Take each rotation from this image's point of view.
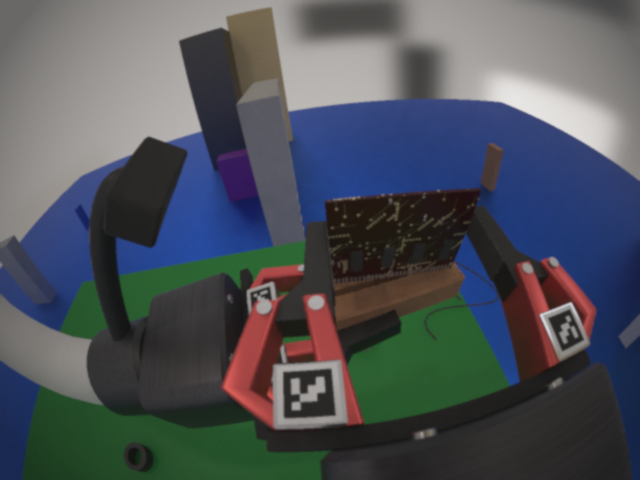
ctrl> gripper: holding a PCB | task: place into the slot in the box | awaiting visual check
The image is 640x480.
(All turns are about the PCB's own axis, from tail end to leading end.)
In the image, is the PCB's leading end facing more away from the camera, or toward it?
Away
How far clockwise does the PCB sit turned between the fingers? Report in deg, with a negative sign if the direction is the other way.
0.0
